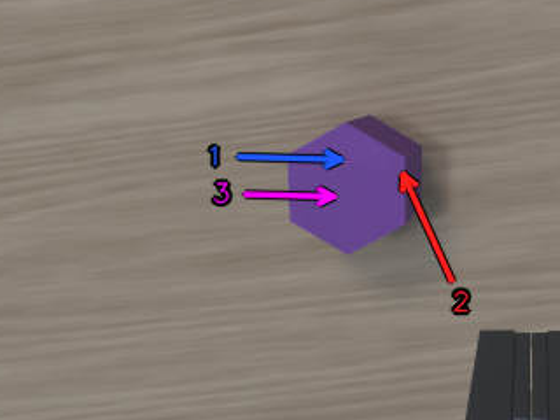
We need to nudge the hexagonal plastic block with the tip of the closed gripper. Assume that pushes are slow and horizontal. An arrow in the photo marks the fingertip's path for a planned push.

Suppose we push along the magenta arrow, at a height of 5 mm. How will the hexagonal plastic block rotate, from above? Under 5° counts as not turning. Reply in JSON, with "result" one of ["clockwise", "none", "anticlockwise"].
{"result": "anticlockwise"}
